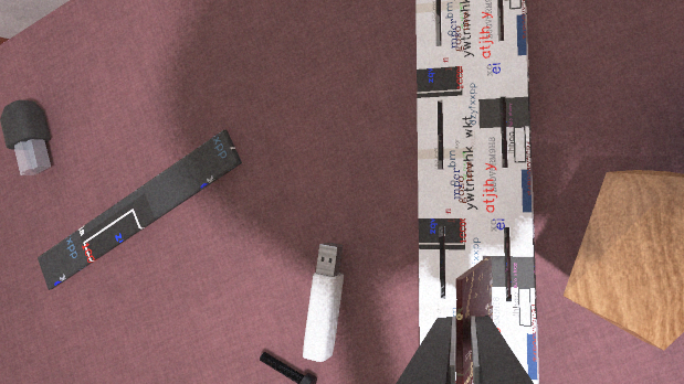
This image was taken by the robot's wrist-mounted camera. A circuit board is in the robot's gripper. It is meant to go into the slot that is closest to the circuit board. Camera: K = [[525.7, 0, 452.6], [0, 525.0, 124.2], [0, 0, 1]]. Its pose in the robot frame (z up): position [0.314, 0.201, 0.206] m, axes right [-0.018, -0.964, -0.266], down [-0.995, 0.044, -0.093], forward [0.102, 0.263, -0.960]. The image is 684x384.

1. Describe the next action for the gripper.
Move the circuit board 2.2 mm left and 4.2 mm up in the image. Then push it straight in.

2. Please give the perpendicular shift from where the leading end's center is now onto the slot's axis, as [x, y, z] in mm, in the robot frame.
[4.2, 2.1, 0.0]

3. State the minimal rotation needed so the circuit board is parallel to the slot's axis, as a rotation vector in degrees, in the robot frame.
[0, 0, 0]

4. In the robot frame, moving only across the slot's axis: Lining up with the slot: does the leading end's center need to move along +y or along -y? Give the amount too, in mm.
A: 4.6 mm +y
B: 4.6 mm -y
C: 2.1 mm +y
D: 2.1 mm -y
C
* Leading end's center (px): (489, 303)
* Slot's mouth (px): (507, 264)
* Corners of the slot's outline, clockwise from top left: (503, 227), (509, 227), (511, 301), (505, 301)
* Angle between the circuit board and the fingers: 14°
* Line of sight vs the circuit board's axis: 17°
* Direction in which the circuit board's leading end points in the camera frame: [0.27, 0.09, 0.96]

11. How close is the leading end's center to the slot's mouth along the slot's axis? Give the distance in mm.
Hard to tell when looking along the axis: roughly 39 to 60 mm. A look from the side would settle it.
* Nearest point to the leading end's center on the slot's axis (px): (482, 288)
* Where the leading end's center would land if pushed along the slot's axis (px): (513, 275)
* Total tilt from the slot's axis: 0°
